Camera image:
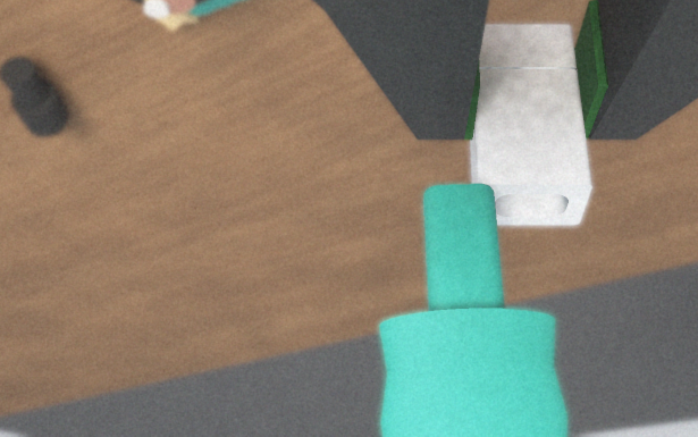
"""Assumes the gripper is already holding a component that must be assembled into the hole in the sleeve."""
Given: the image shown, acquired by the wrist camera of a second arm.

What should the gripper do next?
Shift the component 8 mm to the right and 5 mm further from the camera. Then guide it straight in.
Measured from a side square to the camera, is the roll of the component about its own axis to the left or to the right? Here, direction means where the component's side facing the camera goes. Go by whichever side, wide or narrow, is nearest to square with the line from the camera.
right
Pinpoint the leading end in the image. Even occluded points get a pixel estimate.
(458, 194)
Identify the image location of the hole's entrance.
(530, 205)
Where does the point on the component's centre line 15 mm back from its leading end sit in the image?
(467, 319)
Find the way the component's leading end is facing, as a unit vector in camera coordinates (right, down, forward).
[-0.03, -0.82, 0.57]
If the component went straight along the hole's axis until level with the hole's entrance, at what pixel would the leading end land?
(457, 189)
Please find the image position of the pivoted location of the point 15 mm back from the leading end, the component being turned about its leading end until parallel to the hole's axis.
(462, 319)
